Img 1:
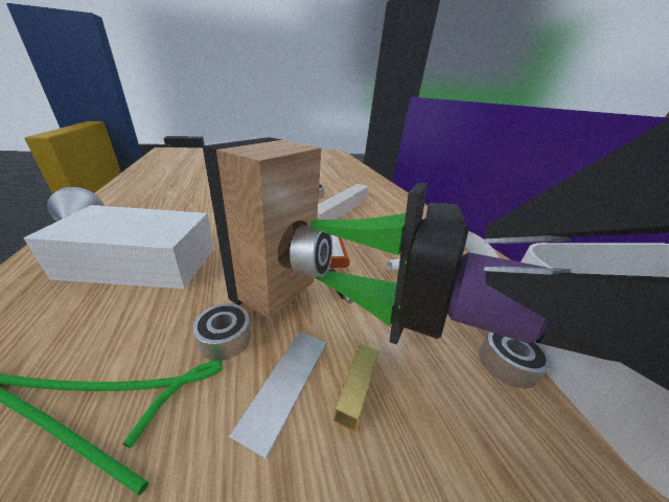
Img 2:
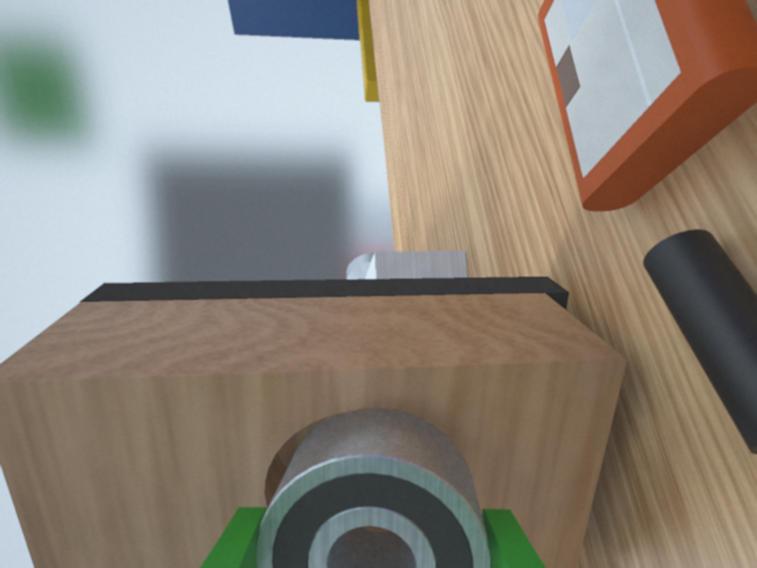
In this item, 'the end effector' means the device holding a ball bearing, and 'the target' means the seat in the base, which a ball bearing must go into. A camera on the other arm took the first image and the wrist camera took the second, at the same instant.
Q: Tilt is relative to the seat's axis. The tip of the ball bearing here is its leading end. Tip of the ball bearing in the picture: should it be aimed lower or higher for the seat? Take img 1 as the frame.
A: higher
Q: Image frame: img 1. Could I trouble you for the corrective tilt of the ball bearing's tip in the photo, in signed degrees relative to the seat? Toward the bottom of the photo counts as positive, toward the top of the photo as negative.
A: -16°
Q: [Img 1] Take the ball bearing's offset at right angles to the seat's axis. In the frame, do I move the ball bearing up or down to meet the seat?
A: up
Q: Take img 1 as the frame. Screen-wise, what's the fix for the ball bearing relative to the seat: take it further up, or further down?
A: Take it further up on the screen.
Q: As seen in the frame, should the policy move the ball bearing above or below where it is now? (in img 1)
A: Above
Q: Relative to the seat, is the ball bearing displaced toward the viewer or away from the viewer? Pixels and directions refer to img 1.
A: Away from the viewer
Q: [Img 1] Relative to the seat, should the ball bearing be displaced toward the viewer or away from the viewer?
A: Toward the viewer
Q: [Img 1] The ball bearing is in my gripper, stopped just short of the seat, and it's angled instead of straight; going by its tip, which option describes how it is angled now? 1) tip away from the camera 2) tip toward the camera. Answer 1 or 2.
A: 2
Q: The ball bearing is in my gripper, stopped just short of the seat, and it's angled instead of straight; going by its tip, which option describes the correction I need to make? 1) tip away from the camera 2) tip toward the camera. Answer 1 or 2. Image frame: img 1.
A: 1
